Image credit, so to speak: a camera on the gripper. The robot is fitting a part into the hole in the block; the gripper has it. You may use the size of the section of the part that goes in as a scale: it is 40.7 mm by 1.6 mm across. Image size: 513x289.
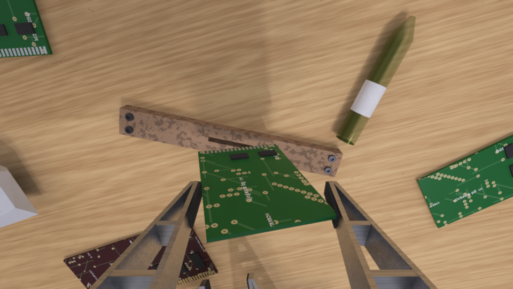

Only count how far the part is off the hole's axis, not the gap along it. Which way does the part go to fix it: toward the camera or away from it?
Away from the camera, 1.1 mm.

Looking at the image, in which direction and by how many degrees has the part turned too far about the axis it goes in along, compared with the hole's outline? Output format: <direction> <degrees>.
counterclockwise 12

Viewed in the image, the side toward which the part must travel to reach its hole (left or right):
Right

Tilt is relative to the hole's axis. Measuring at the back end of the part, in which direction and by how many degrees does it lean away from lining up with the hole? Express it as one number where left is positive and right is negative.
-15°

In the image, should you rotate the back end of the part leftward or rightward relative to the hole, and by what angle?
Leftward, 15°

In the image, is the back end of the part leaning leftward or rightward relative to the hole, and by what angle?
Rightward, 15°
